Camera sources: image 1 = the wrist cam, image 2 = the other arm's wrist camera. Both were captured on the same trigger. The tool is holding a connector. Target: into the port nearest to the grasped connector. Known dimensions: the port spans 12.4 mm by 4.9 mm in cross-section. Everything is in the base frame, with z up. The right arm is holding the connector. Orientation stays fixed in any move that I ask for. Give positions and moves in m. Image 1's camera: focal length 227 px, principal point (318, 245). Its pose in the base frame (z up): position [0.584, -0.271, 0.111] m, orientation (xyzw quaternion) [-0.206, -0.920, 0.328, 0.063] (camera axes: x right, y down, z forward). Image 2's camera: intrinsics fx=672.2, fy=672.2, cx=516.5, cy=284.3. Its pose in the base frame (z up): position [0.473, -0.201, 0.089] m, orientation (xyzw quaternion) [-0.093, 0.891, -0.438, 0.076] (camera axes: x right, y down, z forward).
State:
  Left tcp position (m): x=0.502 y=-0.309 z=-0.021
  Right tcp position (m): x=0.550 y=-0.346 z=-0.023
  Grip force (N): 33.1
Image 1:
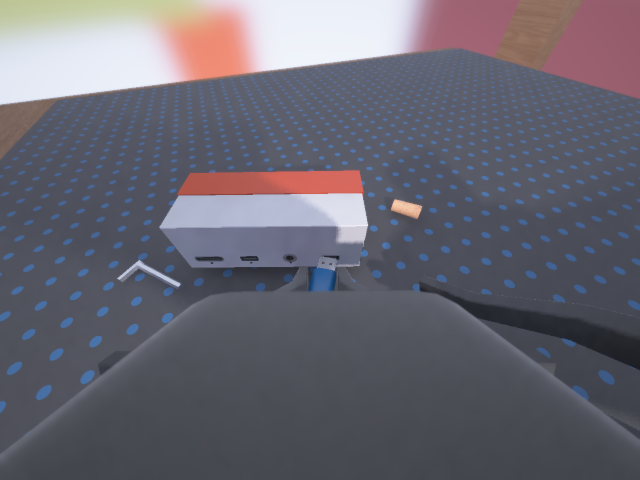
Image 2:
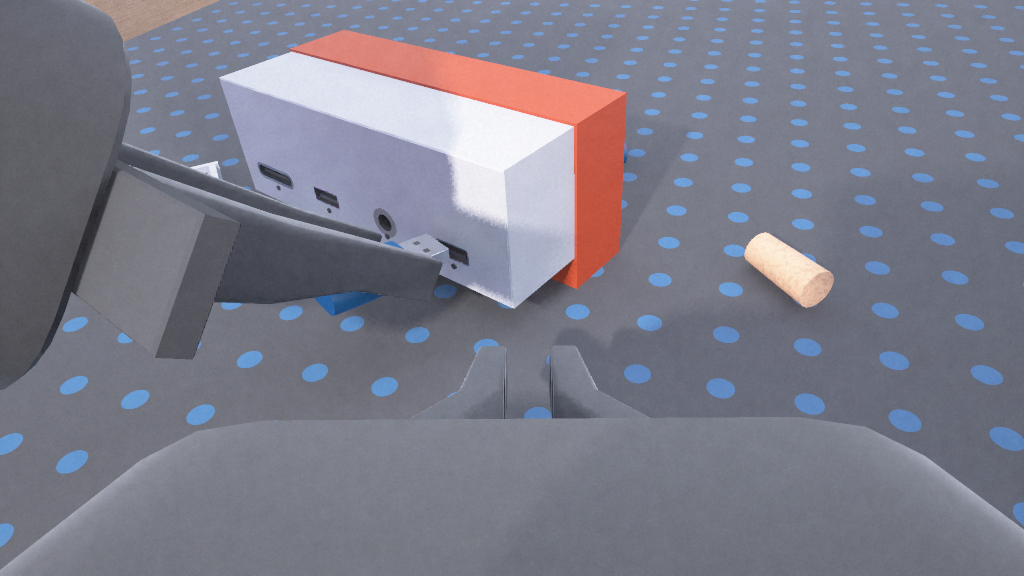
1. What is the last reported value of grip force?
33.1 N

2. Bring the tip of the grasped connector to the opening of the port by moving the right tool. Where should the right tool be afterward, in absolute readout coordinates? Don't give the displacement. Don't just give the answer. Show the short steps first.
Now at x=0.550 y=-0.346 z=-0.023
Move by x=-0.003 y=-0.003 z=-0.003
x: 0.550 - 0.003 = 0.547
y: -0.346 - 0.003 = -0.349
z: -0.023 - 0.003 = -0.026
Final answer: x=0.547 y=-0.349 z=-0.026

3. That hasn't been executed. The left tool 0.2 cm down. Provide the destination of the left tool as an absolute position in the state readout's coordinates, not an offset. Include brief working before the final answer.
Now at x=0.502 y=-0.309 z=-0.021
Move by x=0.000 y=0.000 z=-0.002
x: 0.502 + 0.000 = 0.502
y: -0.309 + 0.000 = -0.309
z: -0.021 - 0.002 = -0.023
Final answer: x=0.502 y=-0.309 z=-0.023
